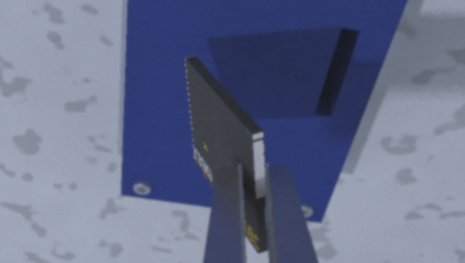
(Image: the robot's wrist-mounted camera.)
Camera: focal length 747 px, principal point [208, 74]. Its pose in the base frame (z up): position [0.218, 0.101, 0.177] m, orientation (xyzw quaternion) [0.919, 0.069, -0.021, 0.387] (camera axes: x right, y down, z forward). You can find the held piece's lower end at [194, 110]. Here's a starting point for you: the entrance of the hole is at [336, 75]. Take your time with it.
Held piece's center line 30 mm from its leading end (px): [256, 189]
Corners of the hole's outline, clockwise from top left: [341, 27], [360, 30], [331, 116], [314, 114]
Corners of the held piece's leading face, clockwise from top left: [184, 57], [194, 55], [204, 159], [194, 162]
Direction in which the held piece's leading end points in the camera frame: [-0.35, -0.39, 0.85]
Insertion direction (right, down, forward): [0.09, -0.71, 0.70]

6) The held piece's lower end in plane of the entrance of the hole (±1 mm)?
No
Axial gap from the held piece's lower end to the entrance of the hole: 10.8 mm
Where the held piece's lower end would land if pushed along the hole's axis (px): [200, 72]
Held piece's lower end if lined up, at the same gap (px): [337, 114]
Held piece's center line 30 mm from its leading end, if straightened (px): [176, 239]

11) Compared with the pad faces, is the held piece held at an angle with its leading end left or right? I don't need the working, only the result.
Left

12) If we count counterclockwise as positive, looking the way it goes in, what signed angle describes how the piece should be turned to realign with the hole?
-7.7°

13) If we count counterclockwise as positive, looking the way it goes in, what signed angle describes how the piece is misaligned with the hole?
7.7°

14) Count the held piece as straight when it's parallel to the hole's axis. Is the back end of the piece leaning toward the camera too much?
Yes

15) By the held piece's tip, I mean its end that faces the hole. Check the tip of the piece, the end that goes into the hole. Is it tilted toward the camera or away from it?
Away from it

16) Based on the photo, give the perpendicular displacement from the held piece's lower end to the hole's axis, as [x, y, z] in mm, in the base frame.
[27.8, 4.8, 0.0]

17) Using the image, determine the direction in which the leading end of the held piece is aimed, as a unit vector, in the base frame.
[-0.40, -0.37, -0.84]

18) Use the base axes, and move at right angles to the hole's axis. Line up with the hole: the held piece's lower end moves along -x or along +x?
+x

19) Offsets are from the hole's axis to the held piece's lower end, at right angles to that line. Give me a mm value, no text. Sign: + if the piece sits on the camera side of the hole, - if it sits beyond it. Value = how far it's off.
-1.2

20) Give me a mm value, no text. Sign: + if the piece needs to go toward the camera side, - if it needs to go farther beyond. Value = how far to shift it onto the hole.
1.2
